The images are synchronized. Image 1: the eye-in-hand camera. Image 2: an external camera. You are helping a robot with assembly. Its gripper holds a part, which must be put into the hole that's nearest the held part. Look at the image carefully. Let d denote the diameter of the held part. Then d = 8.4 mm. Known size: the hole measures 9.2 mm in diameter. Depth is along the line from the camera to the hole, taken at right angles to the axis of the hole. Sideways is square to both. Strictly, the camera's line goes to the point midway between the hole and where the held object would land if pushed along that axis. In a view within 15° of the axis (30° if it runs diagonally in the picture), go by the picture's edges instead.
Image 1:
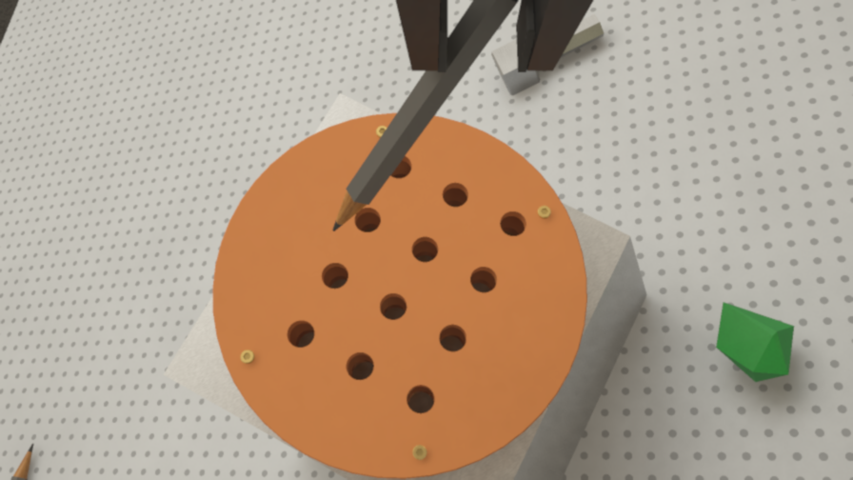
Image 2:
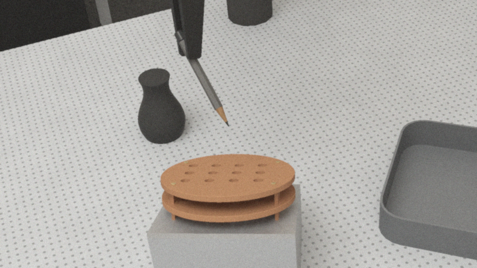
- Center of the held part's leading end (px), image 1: (333, 230)
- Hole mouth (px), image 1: (335, 275)
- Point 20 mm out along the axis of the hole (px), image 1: (327, 260)
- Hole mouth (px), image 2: (233, 180)
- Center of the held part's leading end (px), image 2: (228, 126)
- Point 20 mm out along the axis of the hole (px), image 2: (232, 159)
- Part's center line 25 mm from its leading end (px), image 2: (215, 102)
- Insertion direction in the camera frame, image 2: [0.04, 0.96, 0.26]
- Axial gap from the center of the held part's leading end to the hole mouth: 50 mm
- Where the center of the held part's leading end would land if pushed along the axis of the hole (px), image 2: (231, 178)
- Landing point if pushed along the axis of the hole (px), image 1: (350, 274)
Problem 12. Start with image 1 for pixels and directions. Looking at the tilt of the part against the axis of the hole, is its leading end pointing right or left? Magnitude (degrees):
32° left
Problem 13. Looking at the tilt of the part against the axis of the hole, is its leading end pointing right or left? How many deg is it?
32° left
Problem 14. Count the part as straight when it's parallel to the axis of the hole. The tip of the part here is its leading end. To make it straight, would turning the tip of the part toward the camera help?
No
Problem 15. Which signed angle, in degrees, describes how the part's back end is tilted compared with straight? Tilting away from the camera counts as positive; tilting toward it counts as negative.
+5°
